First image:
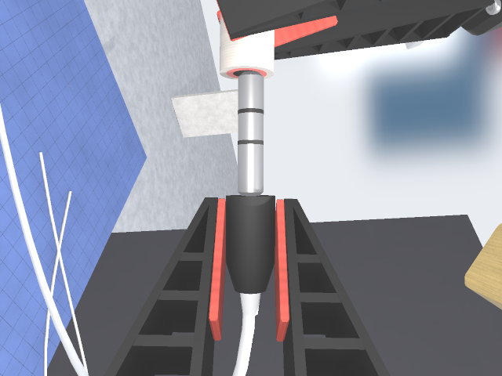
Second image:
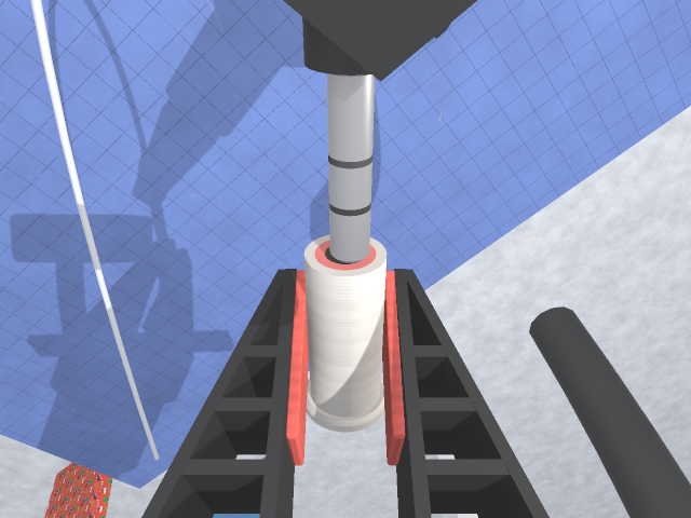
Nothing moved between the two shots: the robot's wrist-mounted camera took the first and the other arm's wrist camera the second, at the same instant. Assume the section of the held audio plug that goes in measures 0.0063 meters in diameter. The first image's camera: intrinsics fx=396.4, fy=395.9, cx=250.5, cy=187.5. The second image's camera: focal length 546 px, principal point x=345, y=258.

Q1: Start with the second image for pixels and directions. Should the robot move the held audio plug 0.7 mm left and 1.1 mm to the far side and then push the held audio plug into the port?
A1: Yes. It's already straight, so go ahead.
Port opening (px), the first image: x=246, y=73
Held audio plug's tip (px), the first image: x=250, y=73
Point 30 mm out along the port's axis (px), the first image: x=244, y=194
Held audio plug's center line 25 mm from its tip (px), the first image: x=250, y=175
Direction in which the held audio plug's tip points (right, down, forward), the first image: [0.00, -1.00, -0.02]
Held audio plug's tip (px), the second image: x=349, y=255
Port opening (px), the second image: x=345, y=253
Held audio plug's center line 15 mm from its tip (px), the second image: x=350, y=169
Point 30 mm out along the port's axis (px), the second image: x=345, y=61
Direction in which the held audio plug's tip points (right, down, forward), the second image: [0.00, 0.84, 0.55]
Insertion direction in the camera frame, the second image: [0.00, 0.85, 0.53]
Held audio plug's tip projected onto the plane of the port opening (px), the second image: x=349, y=256
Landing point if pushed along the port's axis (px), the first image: x=250, y=73
